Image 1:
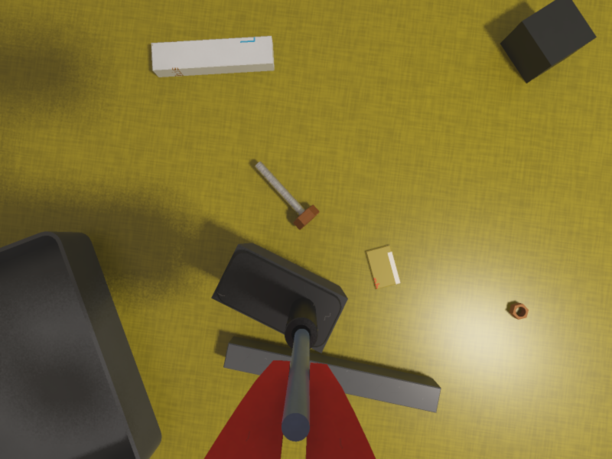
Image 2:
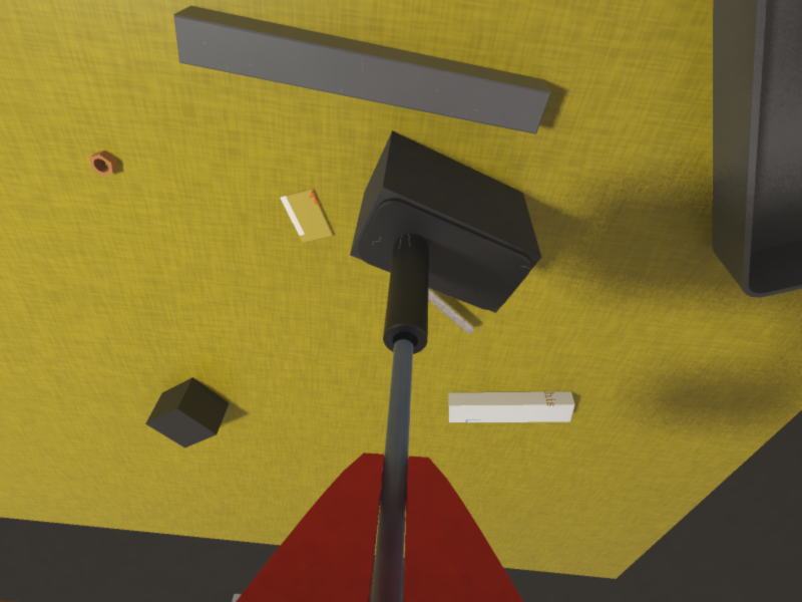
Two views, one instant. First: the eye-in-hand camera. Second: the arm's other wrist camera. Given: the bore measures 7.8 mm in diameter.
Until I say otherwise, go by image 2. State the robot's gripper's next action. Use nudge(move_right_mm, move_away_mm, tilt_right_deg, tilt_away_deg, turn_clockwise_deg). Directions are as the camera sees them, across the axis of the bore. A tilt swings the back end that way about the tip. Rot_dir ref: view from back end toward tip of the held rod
nudge(0.4, 0.0, 0, 0, 0)
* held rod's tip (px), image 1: (301,336)
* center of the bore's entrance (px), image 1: (301,334)
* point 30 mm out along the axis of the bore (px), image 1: (299,359)
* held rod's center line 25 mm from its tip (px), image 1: (300,356)
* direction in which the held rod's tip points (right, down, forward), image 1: [0.01, 0.02, 1.00]
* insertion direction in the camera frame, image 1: [0.01, 0.02, 1.00]
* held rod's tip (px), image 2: (403,346)
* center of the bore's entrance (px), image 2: (405,340)
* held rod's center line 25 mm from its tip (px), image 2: (398,416)
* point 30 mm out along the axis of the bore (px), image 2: (399,424)
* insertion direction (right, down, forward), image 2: [0.05, -0.65, 0.75]
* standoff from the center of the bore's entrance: 2 mm
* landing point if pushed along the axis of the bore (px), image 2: (404,340)
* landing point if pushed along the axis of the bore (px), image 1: (302,334)
